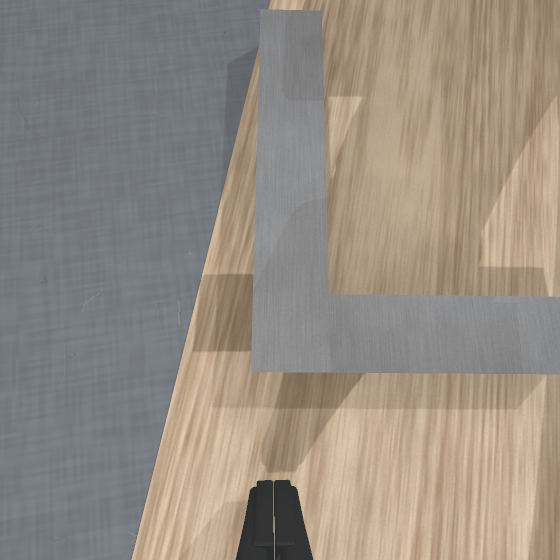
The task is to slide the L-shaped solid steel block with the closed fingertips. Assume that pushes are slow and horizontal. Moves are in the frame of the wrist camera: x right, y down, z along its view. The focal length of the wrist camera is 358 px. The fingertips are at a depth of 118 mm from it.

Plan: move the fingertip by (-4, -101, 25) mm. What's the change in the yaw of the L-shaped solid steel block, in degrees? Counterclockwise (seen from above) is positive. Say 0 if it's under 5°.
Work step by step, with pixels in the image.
The push goes from (273, 493) to (265, 204).
In the image, it goes mostly up.
The center of mass is at (341, 231).
The push's line passes left of the center of mass.
Pushing up, left of the center of mass, turns it clockwise.
Answer: -29

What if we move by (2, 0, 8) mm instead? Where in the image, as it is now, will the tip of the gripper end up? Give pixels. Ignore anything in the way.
(280, 481)

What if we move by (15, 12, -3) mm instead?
(319, 535)

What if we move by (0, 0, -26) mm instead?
(272, 553)

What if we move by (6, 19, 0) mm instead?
(291, 550)
